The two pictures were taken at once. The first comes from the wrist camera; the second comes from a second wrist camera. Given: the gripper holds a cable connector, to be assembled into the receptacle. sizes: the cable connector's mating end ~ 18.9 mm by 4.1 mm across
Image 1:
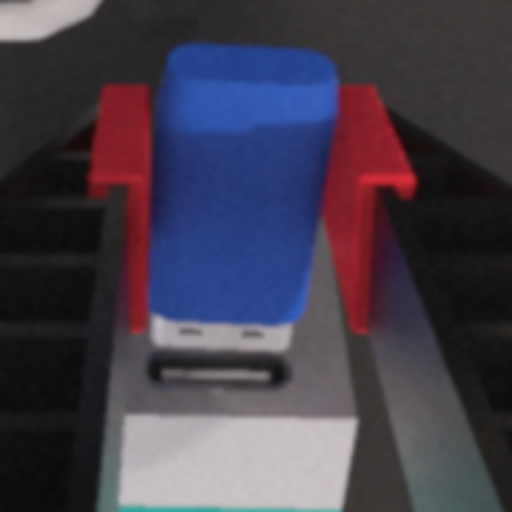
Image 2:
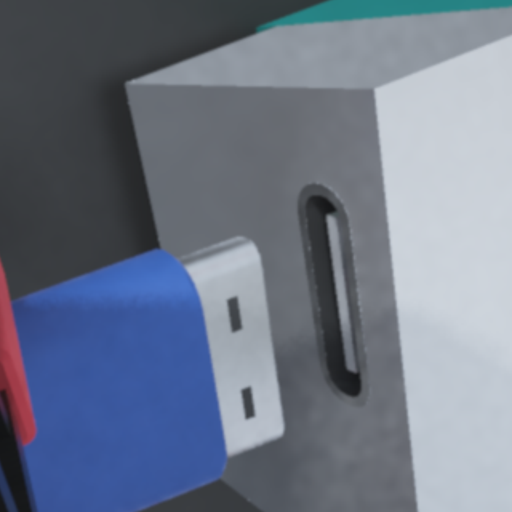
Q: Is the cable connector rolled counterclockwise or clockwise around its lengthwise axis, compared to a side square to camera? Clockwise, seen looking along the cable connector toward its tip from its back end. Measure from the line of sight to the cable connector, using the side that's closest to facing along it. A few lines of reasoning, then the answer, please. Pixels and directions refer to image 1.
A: Across its tip, its midline runs from [150, 335] to [288, 341]
Square to the camera, that would run from [151, 328] to [288, 347]
So it's rolled about 7° counterclockwise
So: Counterclockwise
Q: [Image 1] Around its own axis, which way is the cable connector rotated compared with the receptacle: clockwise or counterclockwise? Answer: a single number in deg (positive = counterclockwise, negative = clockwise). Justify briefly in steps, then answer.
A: Across its tip, its midline runs from [150, 335] to [288, 341]
Matched to the receptacle, that would run from [150, 335] to [288, 341]
So it's rolled about 0°
So: 0
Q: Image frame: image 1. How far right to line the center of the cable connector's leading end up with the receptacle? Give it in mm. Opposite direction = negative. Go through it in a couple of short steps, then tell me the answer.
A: Tip at [219, 338], receptacle at [216, 370]
Gap along the axis ≈ 8.5 mm
Pushed straight in, it lands at [216, 379]
Its miss has a component of 1.2 px right
Scale that way ≈ 7.17 px/mm
Offset = 1.2 / 7.17 = 0.2 mm
So: -0.2
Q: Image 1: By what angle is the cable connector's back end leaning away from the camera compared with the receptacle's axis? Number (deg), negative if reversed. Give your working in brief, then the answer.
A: If it were straight, the cable connector would be seen about 41° from end-on
It's seen about 43° from end-on
Its back end leans 43 - 41 = 2° farther from the camera, so its tip points closer to the camera
So: +2
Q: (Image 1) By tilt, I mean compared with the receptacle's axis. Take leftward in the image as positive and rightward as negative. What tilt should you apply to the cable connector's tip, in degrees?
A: -2°
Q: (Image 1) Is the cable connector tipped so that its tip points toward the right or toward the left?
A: Its tip points toward the left.
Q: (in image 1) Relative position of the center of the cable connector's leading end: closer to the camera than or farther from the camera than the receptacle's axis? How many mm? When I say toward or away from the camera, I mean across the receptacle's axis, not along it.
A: 1.5 mm closer
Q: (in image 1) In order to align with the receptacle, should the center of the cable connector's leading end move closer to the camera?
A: No
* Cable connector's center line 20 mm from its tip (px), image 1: [232, 227]
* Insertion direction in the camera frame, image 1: [-0.03, 0.84, 0.55]
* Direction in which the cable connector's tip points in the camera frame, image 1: [-0.06, 0.85, 0.53]
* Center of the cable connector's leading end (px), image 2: [261, 340]
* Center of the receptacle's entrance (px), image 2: [334, 300]
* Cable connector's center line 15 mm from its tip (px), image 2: [102, 400]
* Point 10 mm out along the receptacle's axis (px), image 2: [235, 341]
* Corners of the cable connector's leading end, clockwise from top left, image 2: [233, 232], [260, 241], [287, 442], [261, 424]
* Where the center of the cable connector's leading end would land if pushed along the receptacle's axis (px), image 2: [346, 304]
